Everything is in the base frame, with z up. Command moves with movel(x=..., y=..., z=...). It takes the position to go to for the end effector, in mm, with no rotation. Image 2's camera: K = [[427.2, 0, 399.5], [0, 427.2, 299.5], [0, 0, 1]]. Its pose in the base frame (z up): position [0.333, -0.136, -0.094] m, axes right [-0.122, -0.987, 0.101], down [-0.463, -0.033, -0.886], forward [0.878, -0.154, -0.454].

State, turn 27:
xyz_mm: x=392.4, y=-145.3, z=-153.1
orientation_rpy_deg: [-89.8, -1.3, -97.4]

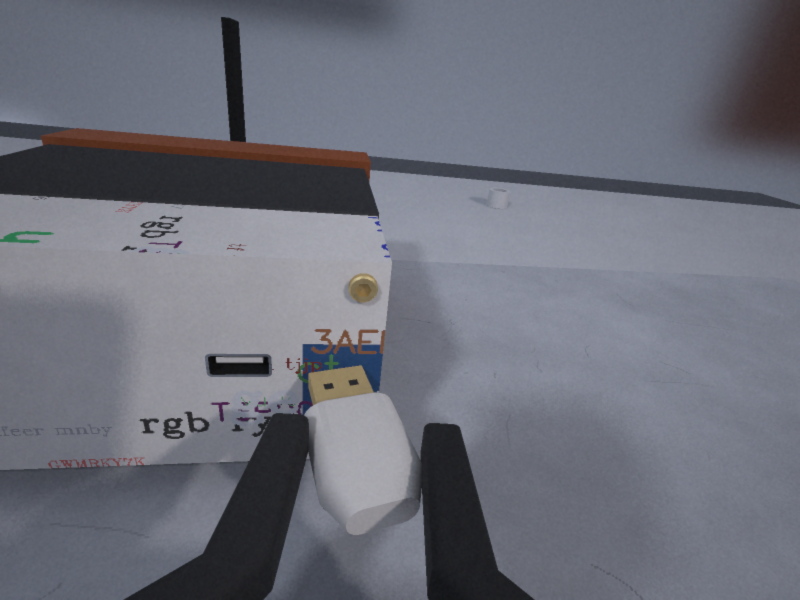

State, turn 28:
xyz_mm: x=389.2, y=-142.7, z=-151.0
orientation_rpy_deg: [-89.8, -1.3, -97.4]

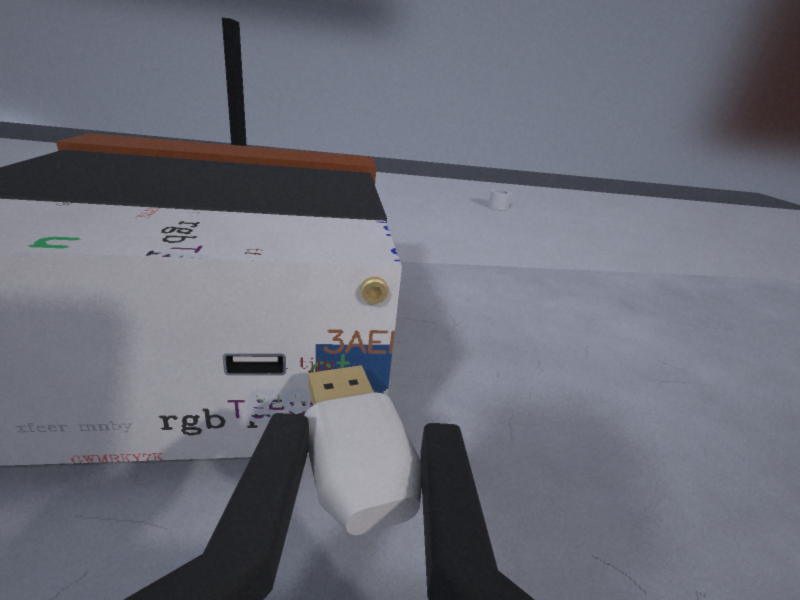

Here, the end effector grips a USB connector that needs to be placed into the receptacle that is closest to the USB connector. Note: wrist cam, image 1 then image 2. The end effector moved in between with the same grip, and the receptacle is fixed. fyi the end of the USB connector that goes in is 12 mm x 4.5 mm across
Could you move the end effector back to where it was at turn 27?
movel(x=392.4, y=-145.3, z=-153.1)
